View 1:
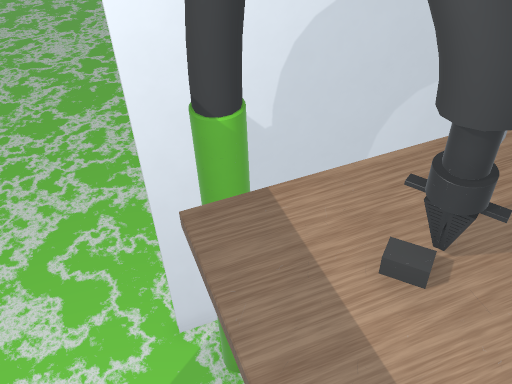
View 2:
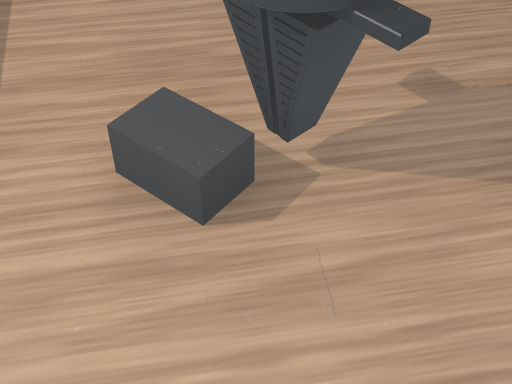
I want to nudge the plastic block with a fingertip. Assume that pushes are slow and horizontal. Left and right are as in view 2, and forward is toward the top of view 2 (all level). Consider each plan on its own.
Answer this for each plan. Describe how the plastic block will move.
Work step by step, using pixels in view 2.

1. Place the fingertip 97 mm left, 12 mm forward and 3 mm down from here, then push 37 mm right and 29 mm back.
Center of mass: (182, 153)
Path: (67, 114) to (144, 160)
Looking along the push, its line passes 12 mm right of the center of mass.
Pushing on the right turns it counterclockwise.
Answer: It slides, and turns counterclockwise by about 10° (seen from above).

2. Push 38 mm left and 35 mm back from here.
Center of mass: (182, 153)
Path: (291, 126) to (195, 185)
Looking along the push, its line passes 20 mm left of the center of mass.
Pushing on the left turns it clockwise.
Answer: It slides, and turns clockwise by about 55° (seen from above).

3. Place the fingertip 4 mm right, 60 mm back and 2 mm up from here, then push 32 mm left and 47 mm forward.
Center of mass: (182, 153)
Path: (310, 230) to (224, 142)
Looking along the push, its line passes 15 mm right of the center of mass.
Pushing on the right turns it counterclockwise.
Answer: It slides, and turns counterclockwise by about 10° (seen from above).
